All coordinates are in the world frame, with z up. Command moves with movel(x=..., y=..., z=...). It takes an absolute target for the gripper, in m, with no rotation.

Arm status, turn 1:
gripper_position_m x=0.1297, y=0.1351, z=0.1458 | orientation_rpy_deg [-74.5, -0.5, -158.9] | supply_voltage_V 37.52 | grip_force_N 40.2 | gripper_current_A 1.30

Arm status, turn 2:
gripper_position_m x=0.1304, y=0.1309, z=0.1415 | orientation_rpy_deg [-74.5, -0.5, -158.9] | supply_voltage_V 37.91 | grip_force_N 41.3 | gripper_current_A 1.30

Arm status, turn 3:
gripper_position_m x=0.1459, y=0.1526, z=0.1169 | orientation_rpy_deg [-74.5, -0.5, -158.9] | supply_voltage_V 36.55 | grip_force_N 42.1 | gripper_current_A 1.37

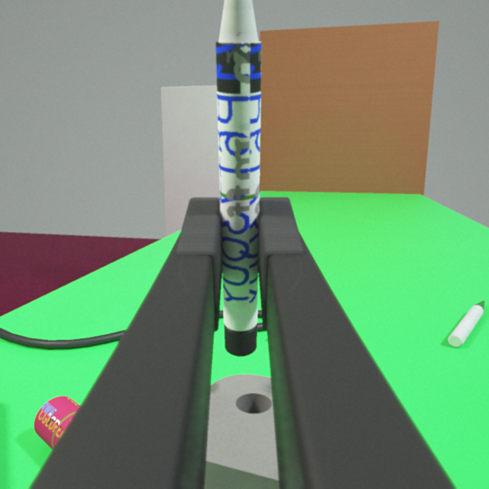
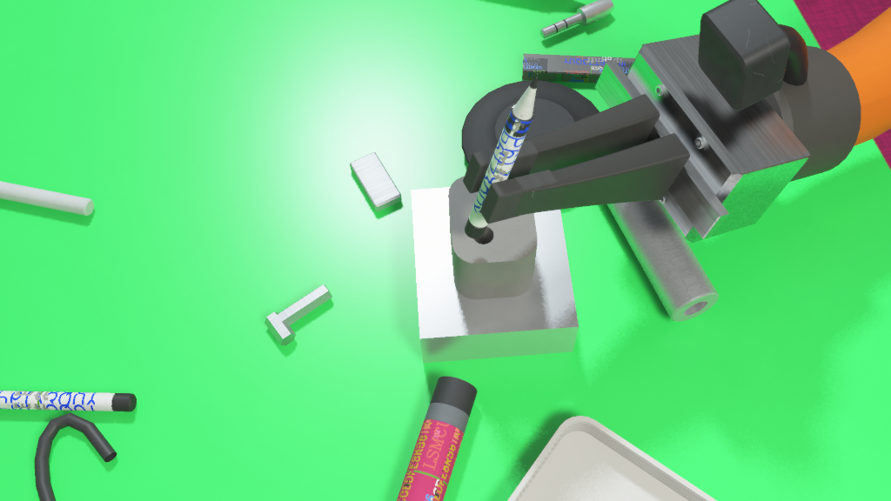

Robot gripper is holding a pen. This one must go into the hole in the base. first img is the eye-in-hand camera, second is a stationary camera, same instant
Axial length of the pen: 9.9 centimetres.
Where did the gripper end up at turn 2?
x=0.1304, y=0.1309, z=0.1415

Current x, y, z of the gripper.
x=0.1459, y=0.1526, z=0.1169

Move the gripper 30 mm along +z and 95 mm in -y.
movel(x=0.1459, y=0.0576, z=0.1469)
